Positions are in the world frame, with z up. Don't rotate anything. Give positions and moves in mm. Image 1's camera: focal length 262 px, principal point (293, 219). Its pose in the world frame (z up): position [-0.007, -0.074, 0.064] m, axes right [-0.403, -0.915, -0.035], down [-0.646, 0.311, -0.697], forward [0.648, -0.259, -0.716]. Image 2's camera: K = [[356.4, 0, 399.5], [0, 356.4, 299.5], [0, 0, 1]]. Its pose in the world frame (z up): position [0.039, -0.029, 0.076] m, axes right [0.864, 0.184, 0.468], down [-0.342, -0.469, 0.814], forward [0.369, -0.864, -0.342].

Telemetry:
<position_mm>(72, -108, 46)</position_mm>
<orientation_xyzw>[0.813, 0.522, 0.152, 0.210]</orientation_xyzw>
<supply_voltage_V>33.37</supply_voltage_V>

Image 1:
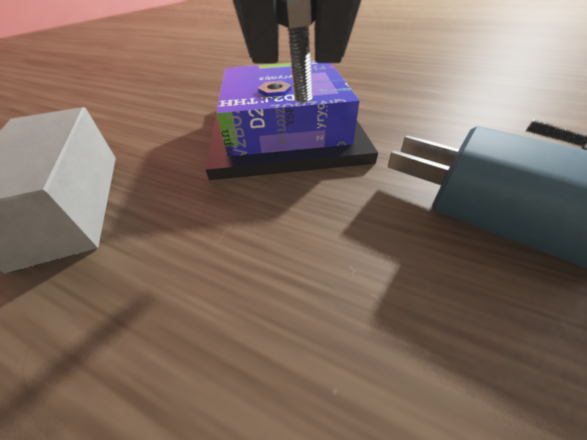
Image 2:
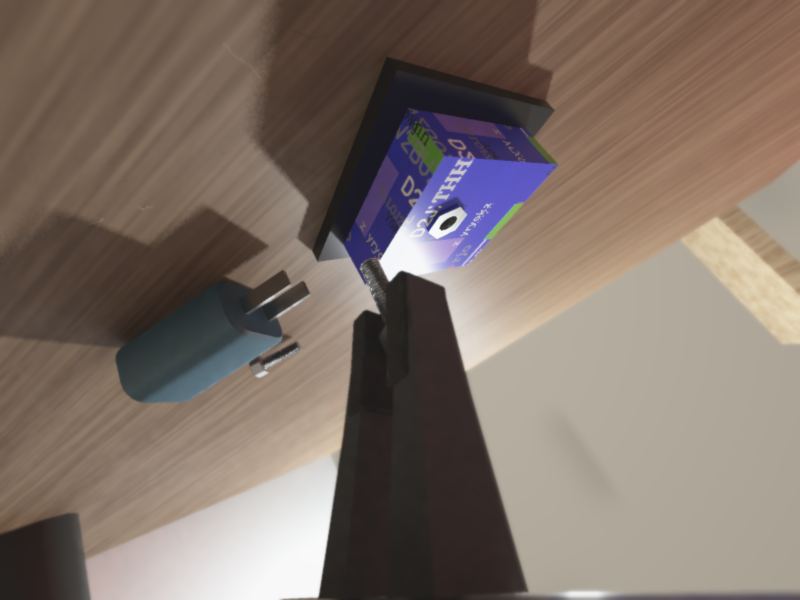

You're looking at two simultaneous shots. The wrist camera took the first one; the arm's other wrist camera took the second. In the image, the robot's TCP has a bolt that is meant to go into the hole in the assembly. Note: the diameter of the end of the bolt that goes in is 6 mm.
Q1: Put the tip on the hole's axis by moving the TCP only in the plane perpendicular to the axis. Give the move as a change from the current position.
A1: (30, -1, 0)
